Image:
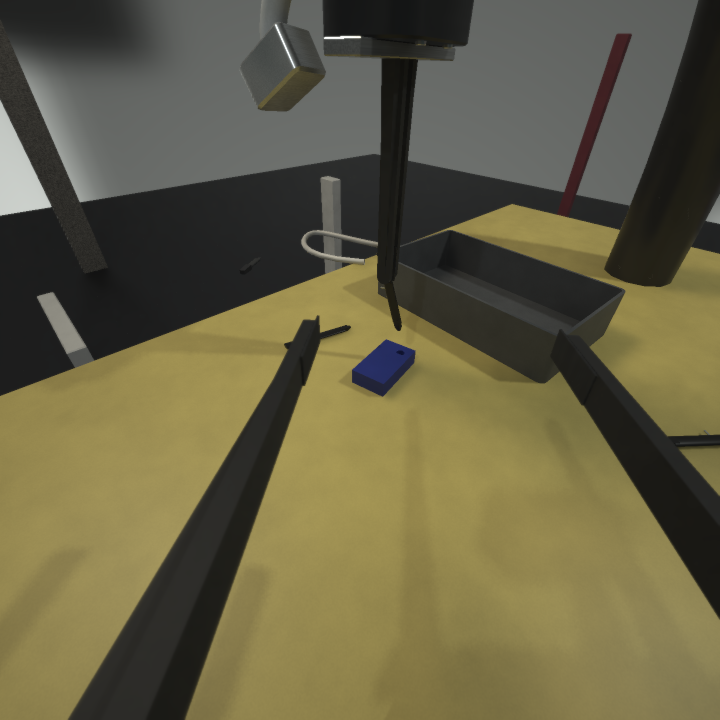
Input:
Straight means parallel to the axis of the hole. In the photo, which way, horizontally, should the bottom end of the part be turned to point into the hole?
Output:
Left
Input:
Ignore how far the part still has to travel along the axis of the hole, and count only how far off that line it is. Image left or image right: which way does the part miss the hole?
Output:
Image left
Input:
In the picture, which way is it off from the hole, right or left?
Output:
left
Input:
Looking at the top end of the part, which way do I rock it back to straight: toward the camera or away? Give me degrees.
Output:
Toward the camera, 5°
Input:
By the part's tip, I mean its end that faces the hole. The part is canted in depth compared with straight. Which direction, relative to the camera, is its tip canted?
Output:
Toward the camera
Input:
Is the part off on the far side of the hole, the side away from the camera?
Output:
Yes
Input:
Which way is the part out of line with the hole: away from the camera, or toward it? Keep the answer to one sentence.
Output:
It is out of line away from the camera.
